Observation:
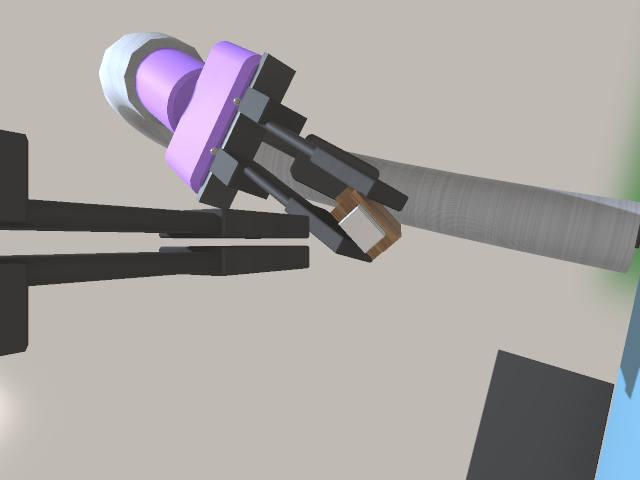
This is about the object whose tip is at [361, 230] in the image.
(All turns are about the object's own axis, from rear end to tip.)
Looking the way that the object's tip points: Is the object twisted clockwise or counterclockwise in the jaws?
counterclockwise

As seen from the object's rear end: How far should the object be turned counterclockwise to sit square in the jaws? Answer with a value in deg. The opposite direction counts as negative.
-18.8

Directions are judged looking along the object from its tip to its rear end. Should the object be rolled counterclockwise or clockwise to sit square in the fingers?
counterclockwise

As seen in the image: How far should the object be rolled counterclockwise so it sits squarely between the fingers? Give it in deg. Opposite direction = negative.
18.8
